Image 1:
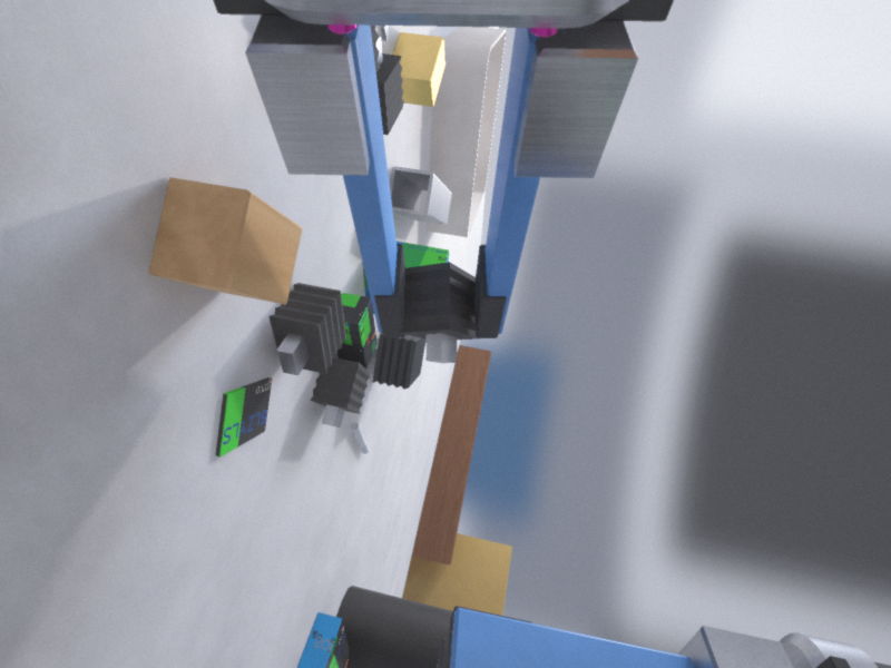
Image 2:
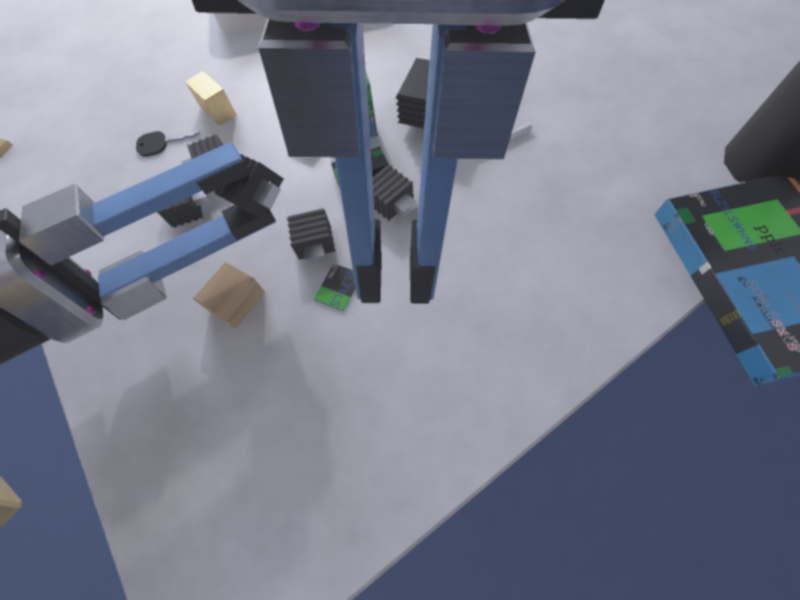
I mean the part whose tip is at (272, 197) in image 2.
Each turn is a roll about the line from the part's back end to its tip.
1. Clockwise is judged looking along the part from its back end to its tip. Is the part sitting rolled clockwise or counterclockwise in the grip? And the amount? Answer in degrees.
28° clockwise
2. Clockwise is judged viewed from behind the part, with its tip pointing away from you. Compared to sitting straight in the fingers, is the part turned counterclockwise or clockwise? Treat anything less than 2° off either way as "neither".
clockwise
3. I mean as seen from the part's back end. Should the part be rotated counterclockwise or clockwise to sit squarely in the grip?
counterclockwise
